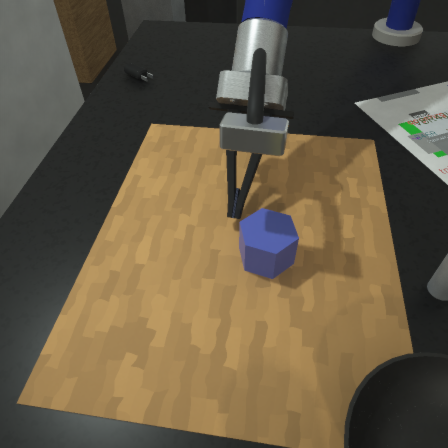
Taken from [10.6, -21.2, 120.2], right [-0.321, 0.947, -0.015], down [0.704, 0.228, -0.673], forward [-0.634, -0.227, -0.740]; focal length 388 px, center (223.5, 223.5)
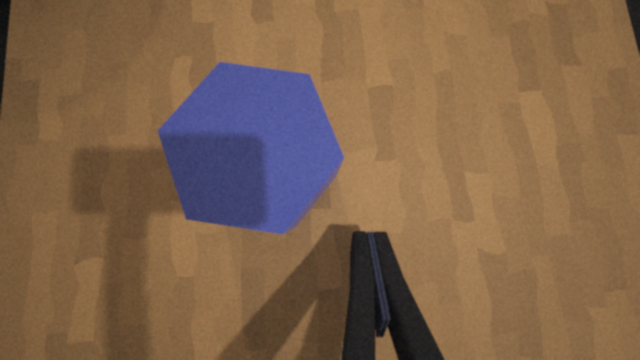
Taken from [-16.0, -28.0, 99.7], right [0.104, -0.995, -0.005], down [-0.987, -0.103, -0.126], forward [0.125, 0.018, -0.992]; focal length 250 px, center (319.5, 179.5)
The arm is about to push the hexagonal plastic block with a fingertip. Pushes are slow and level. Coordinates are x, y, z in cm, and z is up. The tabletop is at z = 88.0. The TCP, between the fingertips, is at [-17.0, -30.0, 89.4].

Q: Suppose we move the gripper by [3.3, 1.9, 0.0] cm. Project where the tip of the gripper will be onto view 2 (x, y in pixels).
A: [328, 158]

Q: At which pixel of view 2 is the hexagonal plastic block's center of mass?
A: [264, 158]

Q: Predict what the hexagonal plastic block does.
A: It slides, and turns counterclockwise by about 20° (seen from above).

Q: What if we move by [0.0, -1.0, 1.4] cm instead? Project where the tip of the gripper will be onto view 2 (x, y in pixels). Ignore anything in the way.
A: [405, 250]
